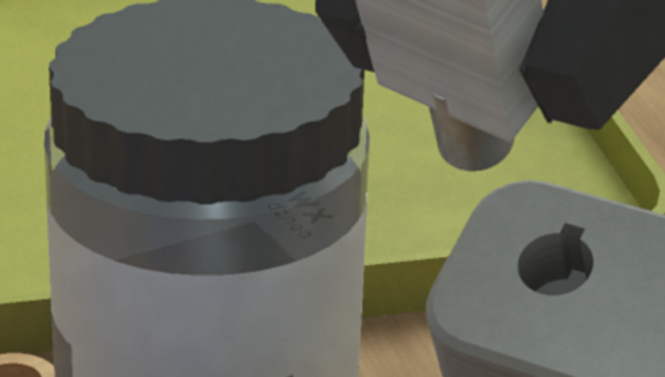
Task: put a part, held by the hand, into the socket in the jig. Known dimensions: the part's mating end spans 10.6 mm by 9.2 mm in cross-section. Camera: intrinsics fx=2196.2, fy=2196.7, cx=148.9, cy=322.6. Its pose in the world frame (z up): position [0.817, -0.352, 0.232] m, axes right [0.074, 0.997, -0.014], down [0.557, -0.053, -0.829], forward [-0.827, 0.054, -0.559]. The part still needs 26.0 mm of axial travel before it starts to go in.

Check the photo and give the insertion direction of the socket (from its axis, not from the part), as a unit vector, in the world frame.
[-0.35, 0.26, -0.90]
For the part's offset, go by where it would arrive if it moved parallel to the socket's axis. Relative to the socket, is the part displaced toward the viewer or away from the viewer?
Away from the viewer
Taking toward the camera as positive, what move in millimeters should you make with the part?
1.7 mm
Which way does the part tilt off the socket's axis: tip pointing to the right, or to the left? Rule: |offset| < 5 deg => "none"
none
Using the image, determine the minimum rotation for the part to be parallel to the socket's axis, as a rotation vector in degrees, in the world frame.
[0, 0, 0]
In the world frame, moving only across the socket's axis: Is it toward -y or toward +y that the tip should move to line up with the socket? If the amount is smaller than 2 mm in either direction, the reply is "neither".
+y
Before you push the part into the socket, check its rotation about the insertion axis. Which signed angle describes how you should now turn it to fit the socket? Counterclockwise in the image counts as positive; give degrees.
+8.9°
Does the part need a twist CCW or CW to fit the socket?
It needs an 8.9° twist CCW.
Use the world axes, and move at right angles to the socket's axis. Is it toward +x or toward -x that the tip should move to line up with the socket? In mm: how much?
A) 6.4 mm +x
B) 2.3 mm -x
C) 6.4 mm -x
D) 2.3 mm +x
D
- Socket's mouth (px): (555, 263)
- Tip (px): (476, 141)
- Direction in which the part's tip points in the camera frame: [0.24, 0.53, 0.81]
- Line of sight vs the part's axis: 37.4 deg
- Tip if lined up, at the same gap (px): (533, 141)
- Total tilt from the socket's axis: 0.4 deg
